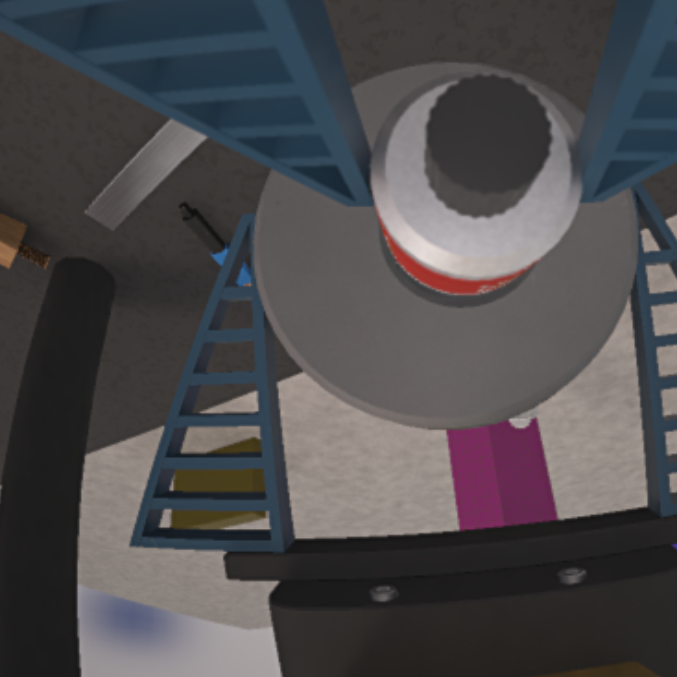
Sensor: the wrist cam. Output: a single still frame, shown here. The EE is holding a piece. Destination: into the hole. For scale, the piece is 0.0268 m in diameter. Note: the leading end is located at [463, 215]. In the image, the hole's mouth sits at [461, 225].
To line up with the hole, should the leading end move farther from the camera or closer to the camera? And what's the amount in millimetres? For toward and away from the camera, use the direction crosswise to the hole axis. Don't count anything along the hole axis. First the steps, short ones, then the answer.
Leading end at [463, 215], hole at [461, 225]
Gap along the axis ≈ 15.0 mm
Pushed straight in, it lands at [466, 243]
Its miss has a component of 18.0 px closer to the camera
Scale that way ≈ 5.08 px/mm
Offset = 18.0 / 5.08 = 3.5 mm
Answer: Farther, 3.5 mm

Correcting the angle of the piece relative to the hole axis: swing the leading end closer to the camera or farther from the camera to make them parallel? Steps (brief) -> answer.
Leading end at [463, 215]
30 mm back along its center line: [480, 162]
If it were straight, that would be at [454, 130]
The difference has a component of 33.5 px closer to the camera
At about 7.39 px/mm, that's 33.5 / 7.39 = 4.5 mm
Its tail end leans asin(4.5 / 30) = 9° that way, so its leading end points farther from the camera
Answer: Closer
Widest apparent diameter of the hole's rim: 150 px
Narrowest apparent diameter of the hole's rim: 141 px
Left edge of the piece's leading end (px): [394, 221]
